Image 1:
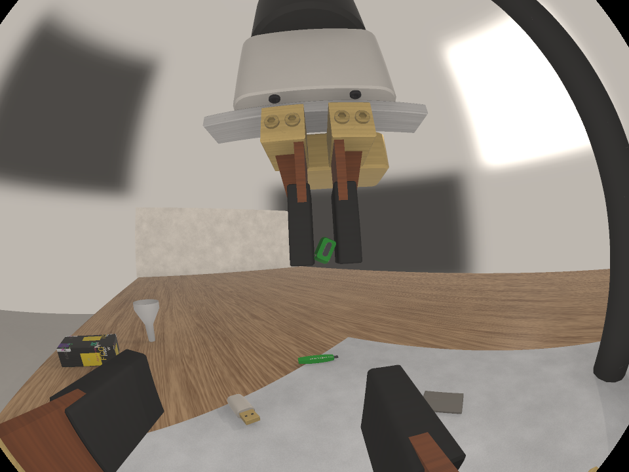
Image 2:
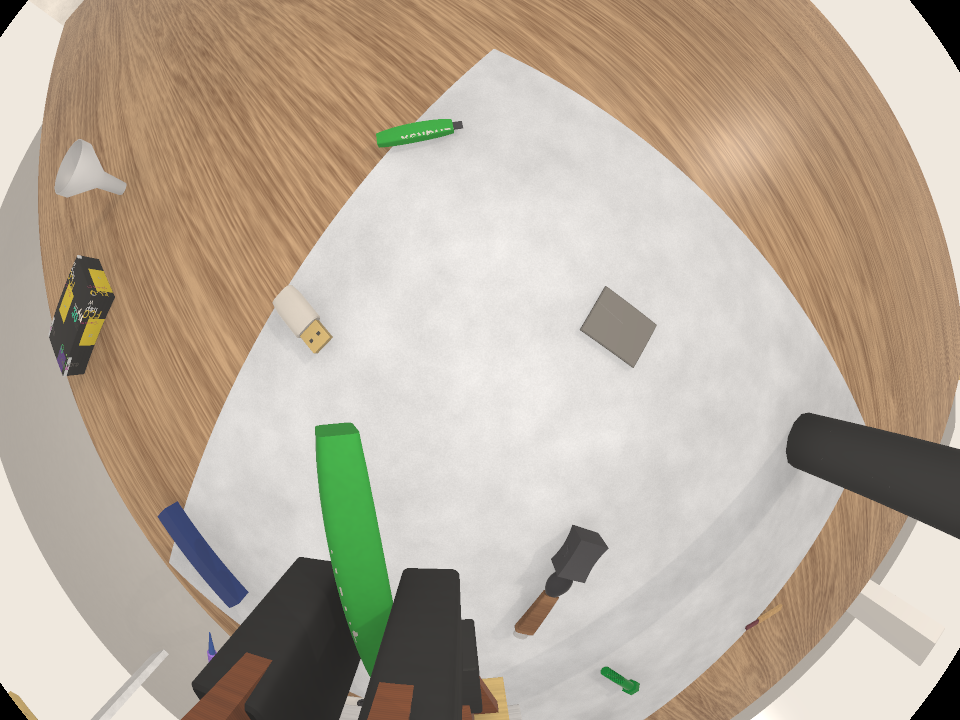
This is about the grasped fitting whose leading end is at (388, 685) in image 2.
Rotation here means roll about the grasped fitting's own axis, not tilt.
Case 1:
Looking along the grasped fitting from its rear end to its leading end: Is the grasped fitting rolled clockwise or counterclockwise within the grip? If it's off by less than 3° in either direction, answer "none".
Counterclockwise
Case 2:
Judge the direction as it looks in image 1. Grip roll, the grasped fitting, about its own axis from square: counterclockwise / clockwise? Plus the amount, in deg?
Clockwise, 26°
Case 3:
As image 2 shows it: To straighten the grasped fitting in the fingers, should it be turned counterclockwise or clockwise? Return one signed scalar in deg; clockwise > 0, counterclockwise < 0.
+26
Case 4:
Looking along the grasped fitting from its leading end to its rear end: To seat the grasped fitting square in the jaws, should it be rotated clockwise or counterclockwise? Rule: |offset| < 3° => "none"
Counterclockwise
